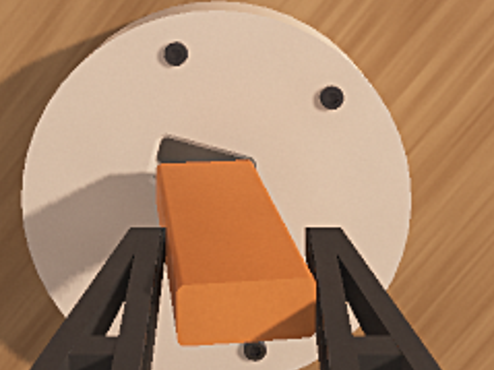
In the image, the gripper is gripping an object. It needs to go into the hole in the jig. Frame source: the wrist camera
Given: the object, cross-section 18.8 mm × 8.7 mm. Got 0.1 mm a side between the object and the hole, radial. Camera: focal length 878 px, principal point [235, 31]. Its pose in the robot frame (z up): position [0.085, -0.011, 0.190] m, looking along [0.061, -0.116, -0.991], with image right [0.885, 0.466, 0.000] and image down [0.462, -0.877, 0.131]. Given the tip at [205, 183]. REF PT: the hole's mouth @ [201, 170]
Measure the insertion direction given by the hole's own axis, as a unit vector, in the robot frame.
[0.00, 0.00, -1.00]
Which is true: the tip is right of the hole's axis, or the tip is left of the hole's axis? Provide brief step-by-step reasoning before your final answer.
Tip at [205, 183], hole at [201, 170]
Gap along the axis ≈ 7.9 mm
Pushed straight in, it lands at [206, 171]
Its miss has a component of 5.1 px right
Scale that way ≈ 4.97 px/mm
Offset = 5.1 / 4.97 = 1.0 mm
Answer: Right
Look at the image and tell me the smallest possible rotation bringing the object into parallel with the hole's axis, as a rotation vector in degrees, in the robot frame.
[2, -8, 0]
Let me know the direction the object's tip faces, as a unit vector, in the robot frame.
[-0.14, -0.04, -0.99]
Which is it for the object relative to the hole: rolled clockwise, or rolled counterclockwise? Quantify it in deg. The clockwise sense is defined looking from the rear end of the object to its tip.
16° counterclockwise
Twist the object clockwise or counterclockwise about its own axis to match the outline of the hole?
Clockwise
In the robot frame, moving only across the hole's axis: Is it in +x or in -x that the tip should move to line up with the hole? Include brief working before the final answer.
Move right ≈ -1.0 mm, along [0.94, 0.35, 0.00]
Move away from the camera ≈ -0.1 mm, along [0.35, -0.94, 0.00]
x: -1.0 × 0.94 + -0.1 × 0.35 = -1.0 mm
Answer: -x
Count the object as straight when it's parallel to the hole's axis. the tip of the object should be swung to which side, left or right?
right
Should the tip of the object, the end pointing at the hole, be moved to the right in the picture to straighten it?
Yes
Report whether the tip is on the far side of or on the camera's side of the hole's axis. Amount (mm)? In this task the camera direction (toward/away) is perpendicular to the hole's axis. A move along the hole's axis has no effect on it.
0.1 mm to the far side
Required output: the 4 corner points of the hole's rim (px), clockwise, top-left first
[161, 137], [253, 162], [240, 203], [149, 178]
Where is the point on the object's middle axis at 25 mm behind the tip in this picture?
[221, 233]
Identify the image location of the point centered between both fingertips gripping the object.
[235, 238]
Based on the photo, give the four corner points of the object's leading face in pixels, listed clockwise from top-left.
[155, 164], [253, 159], [253, 203], [156, 207]
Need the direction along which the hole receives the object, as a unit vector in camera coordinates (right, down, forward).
[0.00, -0.13, 0.99]
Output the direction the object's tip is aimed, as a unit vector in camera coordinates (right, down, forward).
[-0.14, -0.16, 0.98]
